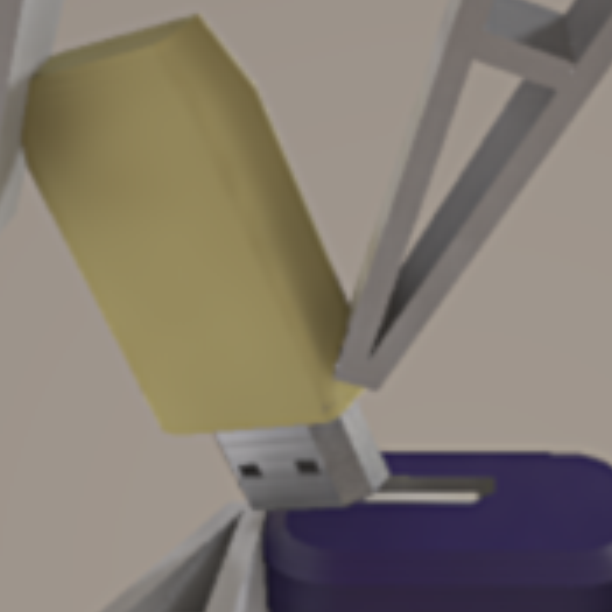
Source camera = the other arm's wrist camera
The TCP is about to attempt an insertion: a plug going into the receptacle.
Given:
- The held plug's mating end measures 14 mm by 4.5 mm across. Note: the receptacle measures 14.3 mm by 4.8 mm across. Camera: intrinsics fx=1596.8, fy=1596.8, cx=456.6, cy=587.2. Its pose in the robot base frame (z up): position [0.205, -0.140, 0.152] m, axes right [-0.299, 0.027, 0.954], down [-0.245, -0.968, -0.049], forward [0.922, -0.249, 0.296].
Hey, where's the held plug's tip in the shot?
x=311, y=495

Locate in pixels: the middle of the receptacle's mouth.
x=415, y=488

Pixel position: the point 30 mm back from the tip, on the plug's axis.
x=159, y=171

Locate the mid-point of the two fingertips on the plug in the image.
x=170, y=293

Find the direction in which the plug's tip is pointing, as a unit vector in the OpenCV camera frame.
[0.34, 0.80, 0.50]

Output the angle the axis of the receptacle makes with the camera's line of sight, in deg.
62 deg

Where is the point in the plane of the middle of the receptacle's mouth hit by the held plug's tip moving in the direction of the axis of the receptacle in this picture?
x=313, y=518

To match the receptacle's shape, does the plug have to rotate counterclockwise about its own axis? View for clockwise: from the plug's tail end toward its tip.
yes

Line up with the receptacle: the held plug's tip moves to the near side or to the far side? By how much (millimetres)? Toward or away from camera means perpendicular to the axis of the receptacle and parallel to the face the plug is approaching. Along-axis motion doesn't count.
far side, 4.8 mm

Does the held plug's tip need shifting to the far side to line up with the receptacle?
yes

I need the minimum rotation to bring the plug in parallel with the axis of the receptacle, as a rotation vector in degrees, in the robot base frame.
[18, 6, 5]

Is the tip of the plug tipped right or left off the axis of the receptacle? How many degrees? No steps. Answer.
right, 20 deg

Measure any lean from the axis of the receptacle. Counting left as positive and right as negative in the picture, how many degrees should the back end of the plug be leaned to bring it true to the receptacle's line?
-20°

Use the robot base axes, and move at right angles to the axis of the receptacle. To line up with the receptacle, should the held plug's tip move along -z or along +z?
+z

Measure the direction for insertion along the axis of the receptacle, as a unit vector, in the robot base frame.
[0.28, -0.95, 0.11]

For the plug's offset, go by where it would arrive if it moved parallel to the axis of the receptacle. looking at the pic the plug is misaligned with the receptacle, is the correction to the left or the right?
to the right

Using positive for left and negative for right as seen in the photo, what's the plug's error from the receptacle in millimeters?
+9.1 mm
